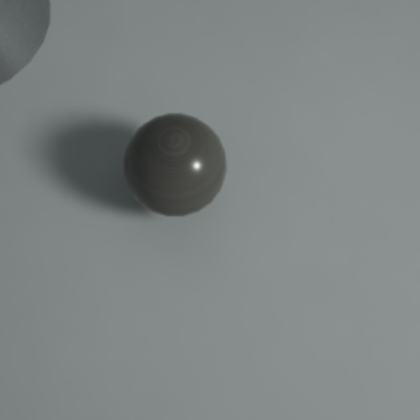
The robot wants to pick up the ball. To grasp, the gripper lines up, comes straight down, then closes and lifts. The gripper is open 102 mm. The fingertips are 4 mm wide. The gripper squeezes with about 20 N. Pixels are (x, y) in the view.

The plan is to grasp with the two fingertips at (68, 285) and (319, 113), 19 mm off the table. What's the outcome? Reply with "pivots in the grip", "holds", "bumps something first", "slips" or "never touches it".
slips
